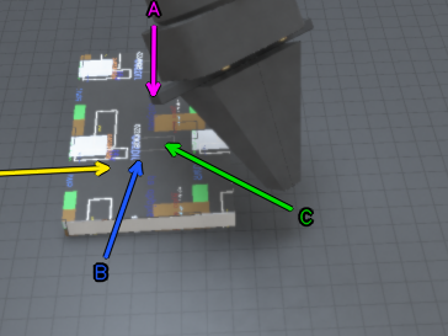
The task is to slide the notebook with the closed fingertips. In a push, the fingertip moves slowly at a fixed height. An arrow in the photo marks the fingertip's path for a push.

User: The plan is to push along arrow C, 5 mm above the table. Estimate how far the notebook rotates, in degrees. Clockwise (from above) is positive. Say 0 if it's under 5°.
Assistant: 14
